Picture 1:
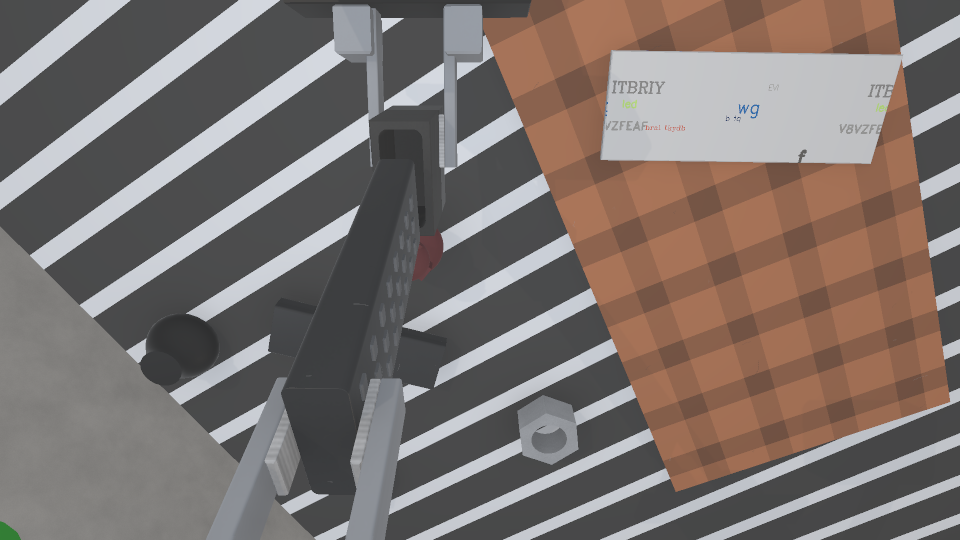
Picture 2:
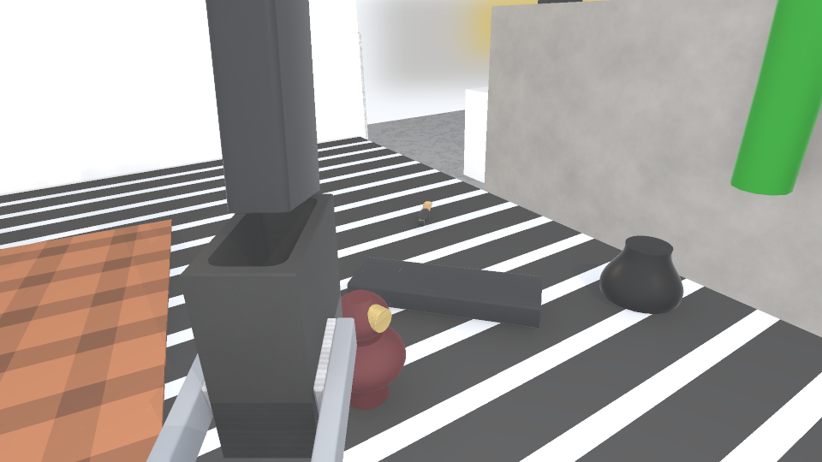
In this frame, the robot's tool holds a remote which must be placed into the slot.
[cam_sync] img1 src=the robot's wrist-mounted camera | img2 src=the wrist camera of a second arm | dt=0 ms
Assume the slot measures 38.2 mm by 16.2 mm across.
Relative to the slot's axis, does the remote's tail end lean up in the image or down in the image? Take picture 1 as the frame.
Down
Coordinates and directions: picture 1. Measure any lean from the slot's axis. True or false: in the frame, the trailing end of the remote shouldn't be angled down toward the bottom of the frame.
True
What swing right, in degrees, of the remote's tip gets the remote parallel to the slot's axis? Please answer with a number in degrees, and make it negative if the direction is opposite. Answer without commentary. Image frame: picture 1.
0.8
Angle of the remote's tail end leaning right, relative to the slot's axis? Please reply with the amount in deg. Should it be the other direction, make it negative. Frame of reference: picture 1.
0.8
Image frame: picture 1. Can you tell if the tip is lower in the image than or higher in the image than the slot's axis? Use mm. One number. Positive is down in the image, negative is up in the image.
7.5
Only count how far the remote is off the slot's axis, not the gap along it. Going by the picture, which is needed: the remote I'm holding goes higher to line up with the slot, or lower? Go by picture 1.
higher
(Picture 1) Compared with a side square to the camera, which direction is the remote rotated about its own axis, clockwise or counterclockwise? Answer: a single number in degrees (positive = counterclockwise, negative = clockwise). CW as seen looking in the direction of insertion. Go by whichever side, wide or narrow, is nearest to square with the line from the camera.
19.4
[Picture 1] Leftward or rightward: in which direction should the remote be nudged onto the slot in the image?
Rightward
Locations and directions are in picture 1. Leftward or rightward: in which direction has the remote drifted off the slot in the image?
Leftward
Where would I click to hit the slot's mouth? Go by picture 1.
[402, 180]
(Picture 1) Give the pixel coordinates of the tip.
[399, 202]
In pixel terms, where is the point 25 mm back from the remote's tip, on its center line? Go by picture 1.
[389, 237]
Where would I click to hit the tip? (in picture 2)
[280, 199]
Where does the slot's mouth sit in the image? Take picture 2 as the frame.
[270, 226]
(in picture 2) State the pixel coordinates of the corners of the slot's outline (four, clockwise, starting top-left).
[260, 197], [319, 197], [284, 266], [201, 266]
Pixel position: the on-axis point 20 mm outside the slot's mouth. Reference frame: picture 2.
[258, 141]
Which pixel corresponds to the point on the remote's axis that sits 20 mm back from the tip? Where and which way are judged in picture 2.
[273, 115]
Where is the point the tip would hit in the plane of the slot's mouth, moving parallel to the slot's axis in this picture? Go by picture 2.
[282, 213]
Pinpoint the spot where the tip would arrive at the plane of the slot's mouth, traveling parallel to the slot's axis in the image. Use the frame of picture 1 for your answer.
[401, 200]
